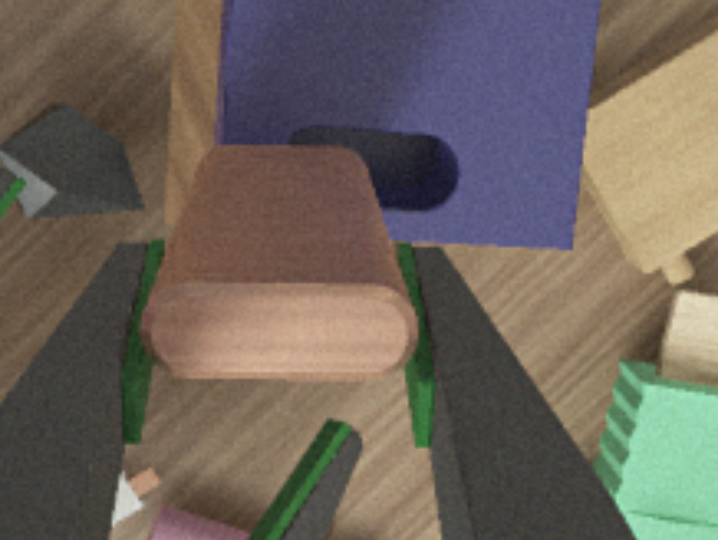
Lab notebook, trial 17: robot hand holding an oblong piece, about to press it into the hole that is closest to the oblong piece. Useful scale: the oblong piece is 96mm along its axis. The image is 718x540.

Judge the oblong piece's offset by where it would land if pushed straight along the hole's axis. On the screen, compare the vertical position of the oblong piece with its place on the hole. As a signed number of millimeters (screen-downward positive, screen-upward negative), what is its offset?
-0.9 mm
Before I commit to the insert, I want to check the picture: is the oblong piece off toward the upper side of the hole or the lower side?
It's off toward the upper side in the picture.
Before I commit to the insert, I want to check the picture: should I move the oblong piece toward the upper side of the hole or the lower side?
Move it toward the lower side in the picture.
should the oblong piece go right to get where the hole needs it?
yes
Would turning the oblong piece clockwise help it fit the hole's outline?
Yes.
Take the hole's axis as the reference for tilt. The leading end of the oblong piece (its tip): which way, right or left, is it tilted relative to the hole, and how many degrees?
Right, 4°
